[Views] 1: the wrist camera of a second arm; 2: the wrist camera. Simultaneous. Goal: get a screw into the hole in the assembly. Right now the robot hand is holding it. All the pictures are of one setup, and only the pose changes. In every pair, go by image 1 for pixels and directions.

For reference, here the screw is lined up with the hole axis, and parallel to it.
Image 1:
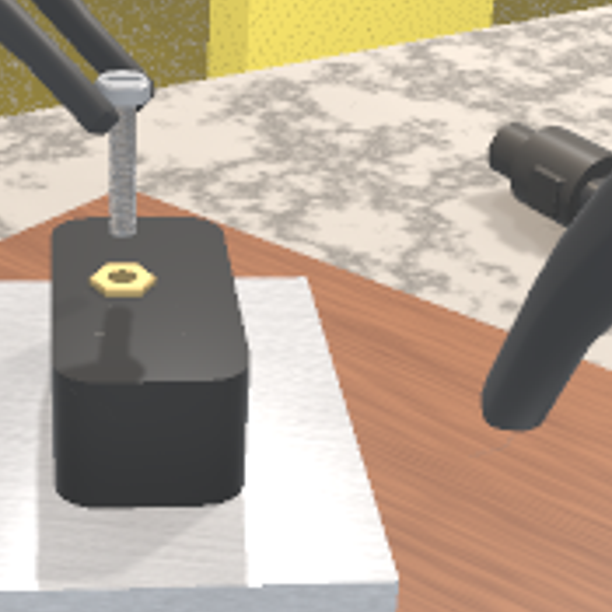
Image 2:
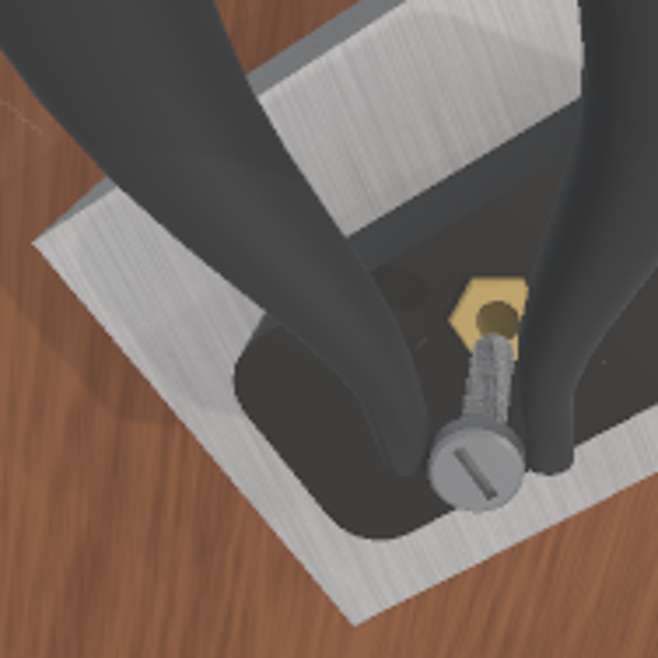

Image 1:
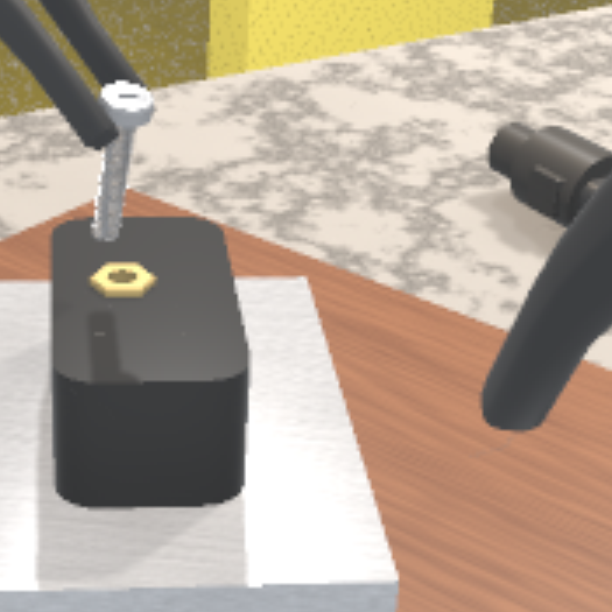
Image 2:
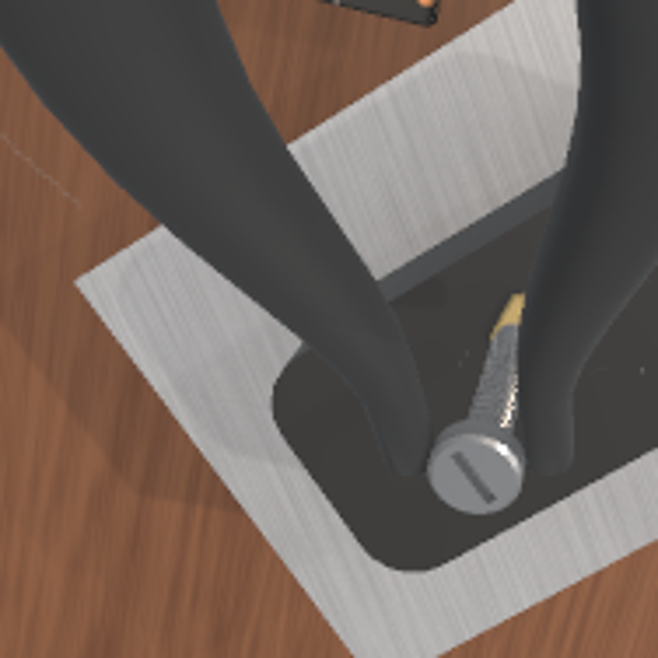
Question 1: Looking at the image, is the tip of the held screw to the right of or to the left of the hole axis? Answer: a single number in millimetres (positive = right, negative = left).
-3

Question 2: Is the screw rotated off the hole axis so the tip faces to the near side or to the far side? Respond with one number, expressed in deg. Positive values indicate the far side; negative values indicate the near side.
11

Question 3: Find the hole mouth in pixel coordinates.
(122, 276)

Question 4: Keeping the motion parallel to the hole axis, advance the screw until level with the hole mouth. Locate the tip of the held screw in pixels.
(105, 279)

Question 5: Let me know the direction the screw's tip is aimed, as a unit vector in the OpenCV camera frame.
[-0.16, 0.74, 0.66]
